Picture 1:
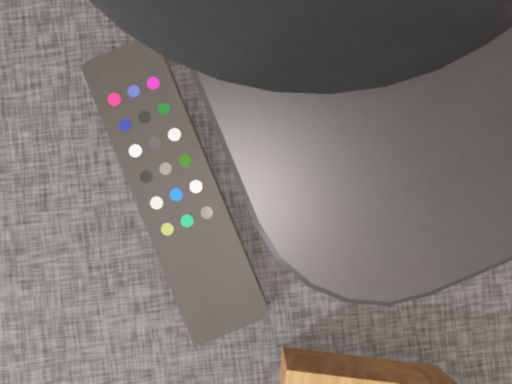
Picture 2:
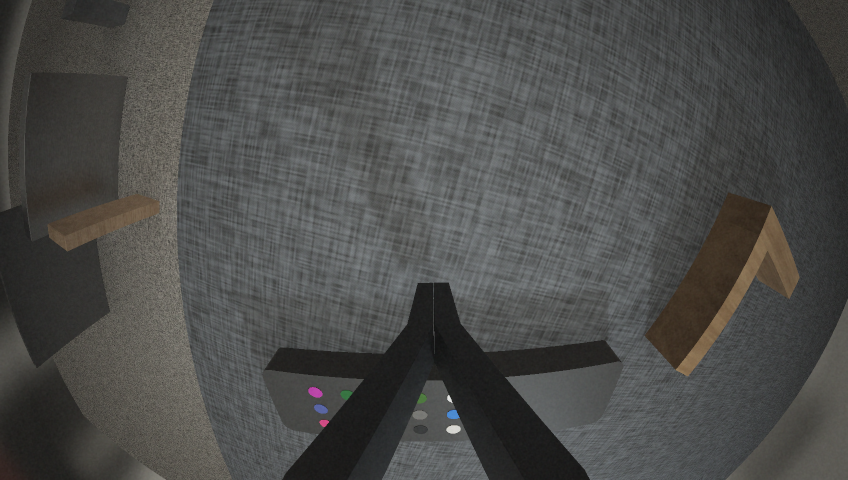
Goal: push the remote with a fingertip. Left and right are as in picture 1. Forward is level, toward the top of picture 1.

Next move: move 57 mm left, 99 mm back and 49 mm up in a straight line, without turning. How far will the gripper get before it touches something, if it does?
All the way
